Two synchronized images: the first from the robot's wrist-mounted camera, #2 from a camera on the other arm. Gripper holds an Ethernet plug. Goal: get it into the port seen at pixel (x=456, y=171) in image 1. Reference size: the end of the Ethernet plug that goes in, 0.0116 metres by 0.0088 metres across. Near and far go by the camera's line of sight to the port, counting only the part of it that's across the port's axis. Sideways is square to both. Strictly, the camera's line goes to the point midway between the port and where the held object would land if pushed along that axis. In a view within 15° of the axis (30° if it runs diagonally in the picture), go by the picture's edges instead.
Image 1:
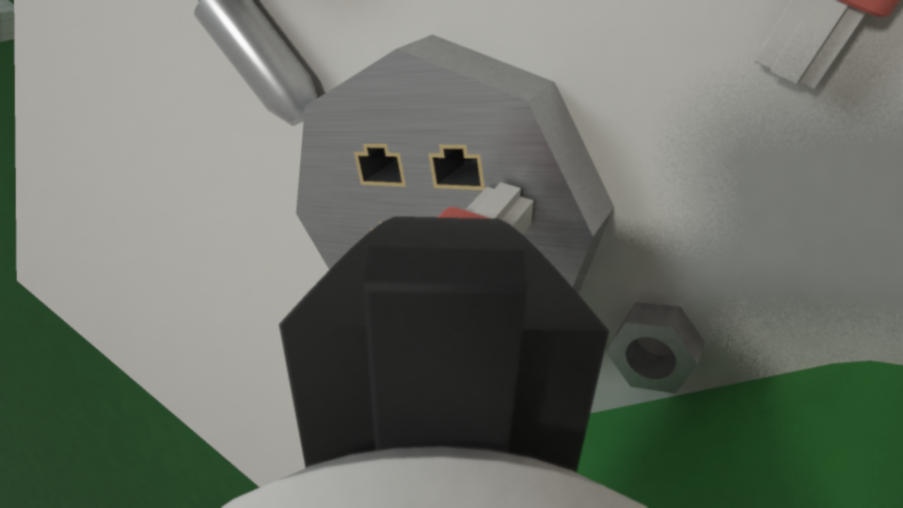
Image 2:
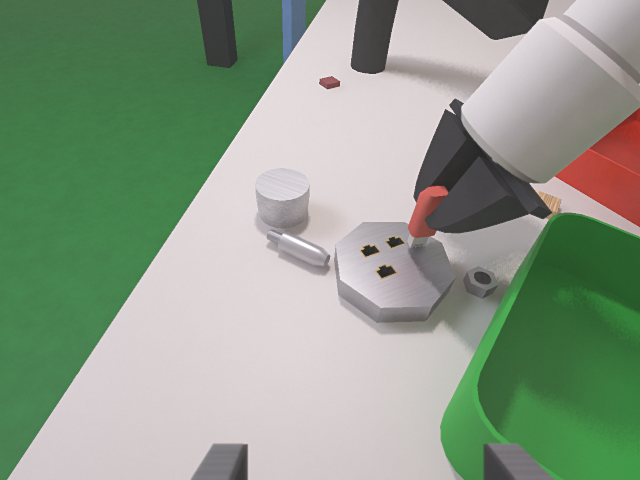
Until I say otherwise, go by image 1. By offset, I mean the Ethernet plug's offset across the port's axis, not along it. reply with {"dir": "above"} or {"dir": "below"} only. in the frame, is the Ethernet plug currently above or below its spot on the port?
{"dir": "below"}
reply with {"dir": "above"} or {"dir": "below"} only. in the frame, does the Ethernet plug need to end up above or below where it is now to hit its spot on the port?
{"dir": "above"}
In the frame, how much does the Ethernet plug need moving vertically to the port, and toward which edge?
14 mm, toward the top edge
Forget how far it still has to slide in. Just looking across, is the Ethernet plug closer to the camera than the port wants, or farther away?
closer
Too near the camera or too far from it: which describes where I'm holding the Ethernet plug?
Too near the camera.
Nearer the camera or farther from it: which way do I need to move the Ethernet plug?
Farther from it.
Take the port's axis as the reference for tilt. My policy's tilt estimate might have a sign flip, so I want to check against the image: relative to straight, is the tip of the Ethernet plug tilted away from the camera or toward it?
The tip is tilted toward the camera.
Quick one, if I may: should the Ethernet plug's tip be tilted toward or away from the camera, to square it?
Away
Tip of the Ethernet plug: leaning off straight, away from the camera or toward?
Toward
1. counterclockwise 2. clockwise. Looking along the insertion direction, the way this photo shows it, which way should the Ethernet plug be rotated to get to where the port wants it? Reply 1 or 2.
1
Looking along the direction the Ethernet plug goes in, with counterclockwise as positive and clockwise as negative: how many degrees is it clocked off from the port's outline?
-14°
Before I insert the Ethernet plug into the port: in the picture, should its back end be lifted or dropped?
Lifted
